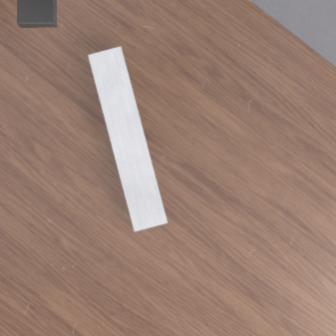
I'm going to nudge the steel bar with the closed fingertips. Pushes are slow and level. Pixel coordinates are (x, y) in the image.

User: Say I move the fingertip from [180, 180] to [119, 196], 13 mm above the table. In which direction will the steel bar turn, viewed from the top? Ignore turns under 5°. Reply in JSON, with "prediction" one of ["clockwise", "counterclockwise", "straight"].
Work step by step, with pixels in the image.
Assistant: In the image, it goes mostly left.
The center of mass is at [128, 139].
The push's line passes below the center of mass.
Pushing left, below the center of mass, turns it clockwise.
Answer: {"prediction": "clockwise"}
